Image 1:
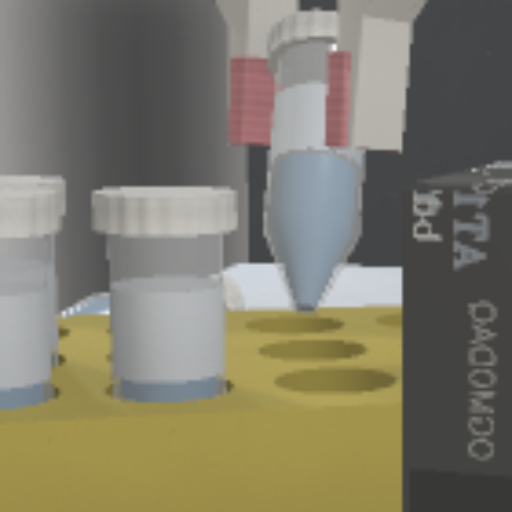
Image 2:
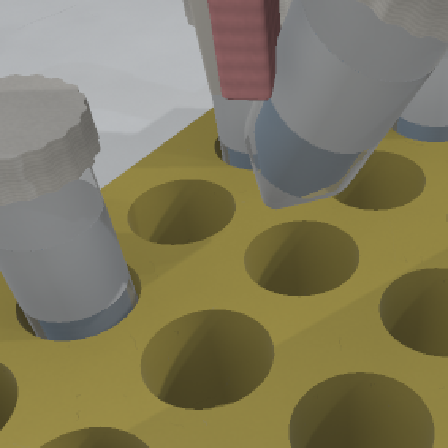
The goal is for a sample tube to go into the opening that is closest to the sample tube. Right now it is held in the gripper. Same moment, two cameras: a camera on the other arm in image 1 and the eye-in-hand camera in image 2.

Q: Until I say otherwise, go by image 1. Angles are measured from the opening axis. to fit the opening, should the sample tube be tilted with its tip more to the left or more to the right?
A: right
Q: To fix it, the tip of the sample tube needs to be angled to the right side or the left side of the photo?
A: It needs to be angled to the right side.
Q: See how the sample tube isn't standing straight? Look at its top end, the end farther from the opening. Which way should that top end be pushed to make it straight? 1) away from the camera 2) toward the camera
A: 2
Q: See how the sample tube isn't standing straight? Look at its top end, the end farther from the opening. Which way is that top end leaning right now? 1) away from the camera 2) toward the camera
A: 1
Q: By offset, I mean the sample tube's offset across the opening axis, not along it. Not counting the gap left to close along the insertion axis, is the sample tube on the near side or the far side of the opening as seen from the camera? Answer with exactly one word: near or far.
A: near
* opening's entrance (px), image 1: [313, 349]
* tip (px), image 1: [305, 310]
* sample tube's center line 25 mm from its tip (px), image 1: [312, 215]
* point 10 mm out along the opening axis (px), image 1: [313, 309]
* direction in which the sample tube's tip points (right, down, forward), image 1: [-0.01, 0.92, -0.40]
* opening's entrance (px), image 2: [301, 256]
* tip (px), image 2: [274, 197]
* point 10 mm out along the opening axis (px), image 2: [299, 220]
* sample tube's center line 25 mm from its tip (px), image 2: [309, 132]
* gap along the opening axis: 11 mm
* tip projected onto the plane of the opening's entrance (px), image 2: [278, 237]
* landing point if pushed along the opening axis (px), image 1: [305, 357]
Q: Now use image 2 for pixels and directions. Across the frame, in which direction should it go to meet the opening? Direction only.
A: right
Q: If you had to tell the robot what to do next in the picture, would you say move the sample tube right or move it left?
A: I'd say move it right.
